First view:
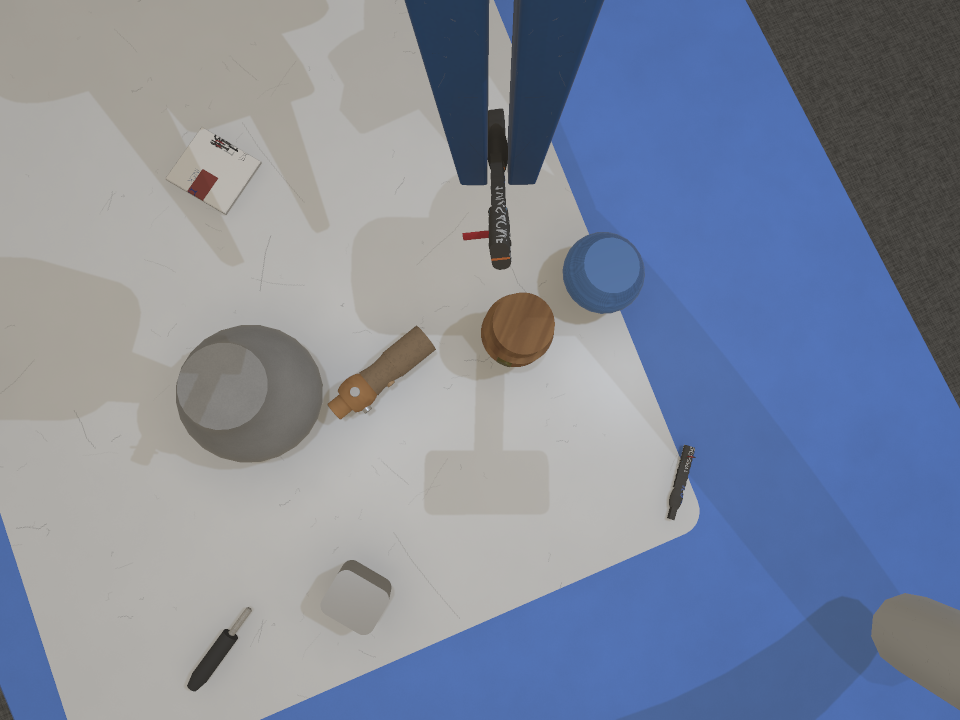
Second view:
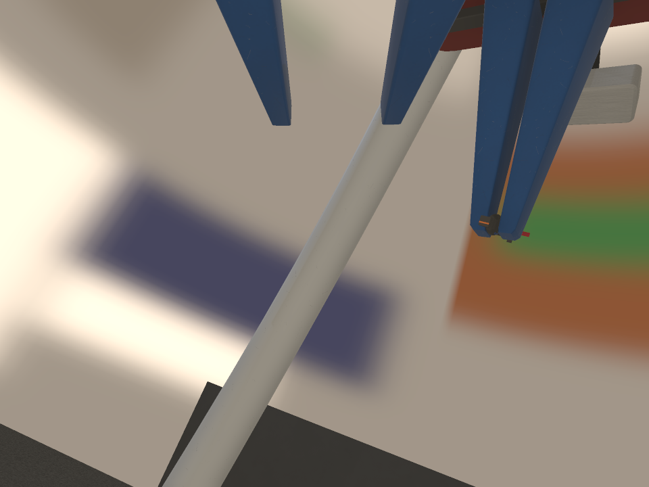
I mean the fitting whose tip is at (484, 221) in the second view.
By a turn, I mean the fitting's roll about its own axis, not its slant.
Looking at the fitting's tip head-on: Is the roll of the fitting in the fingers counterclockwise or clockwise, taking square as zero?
Clockwise
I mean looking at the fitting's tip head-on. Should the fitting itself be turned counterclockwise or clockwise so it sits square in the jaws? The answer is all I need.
Counterclockwise
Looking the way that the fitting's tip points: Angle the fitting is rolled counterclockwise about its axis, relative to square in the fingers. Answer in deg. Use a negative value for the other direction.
8
